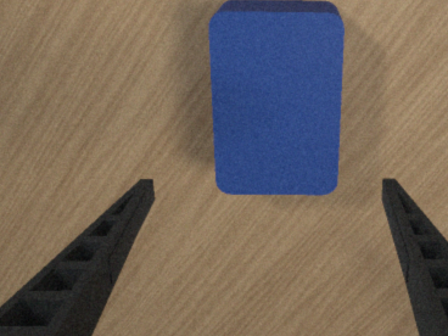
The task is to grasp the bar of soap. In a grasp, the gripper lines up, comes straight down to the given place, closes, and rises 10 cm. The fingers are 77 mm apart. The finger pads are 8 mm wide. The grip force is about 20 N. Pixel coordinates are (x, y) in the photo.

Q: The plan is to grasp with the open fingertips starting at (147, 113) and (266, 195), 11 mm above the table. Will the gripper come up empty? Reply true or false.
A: true
